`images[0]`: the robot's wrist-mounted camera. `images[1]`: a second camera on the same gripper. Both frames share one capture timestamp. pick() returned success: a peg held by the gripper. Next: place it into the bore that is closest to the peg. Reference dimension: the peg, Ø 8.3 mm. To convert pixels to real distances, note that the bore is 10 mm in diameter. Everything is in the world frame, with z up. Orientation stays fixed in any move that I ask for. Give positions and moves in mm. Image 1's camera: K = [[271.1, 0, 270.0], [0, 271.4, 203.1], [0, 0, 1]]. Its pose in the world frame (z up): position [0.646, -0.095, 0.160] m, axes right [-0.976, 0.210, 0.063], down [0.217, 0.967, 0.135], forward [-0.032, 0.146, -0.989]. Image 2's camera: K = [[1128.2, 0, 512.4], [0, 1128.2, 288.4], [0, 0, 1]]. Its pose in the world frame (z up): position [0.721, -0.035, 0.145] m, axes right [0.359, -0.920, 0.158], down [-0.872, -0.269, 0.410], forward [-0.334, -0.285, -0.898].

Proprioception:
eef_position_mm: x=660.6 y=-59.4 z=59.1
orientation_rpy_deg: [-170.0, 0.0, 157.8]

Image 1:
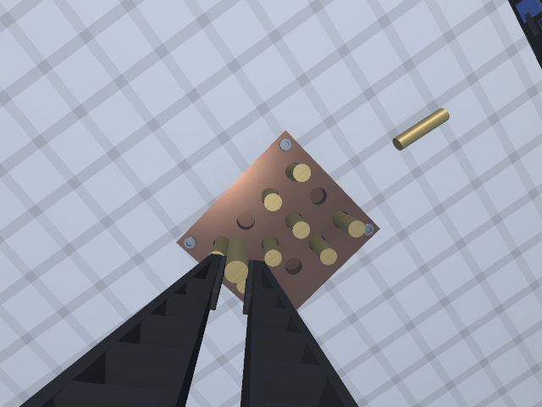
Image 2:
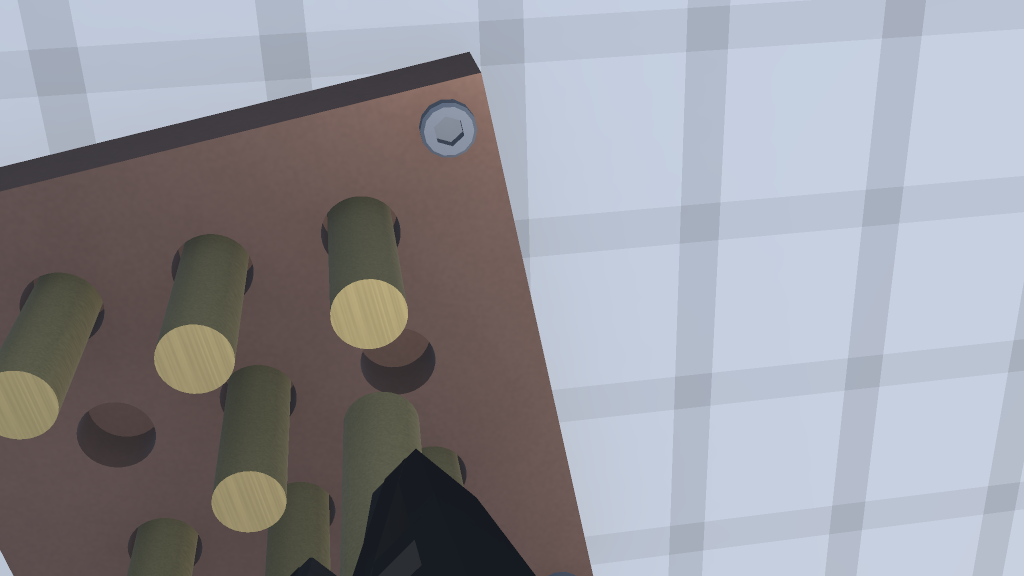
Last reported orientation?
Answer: [-170.0, 0.0, 157.8]
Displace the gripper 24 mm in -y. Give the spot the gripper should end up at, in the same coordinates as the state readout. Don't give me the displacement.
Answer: x=660.6 y=-83.4 z=59.1
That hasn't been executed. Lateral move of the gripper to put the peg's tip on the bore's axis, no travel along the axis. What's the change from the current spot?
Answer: x=-4.5 y=-5.3 z=0.0
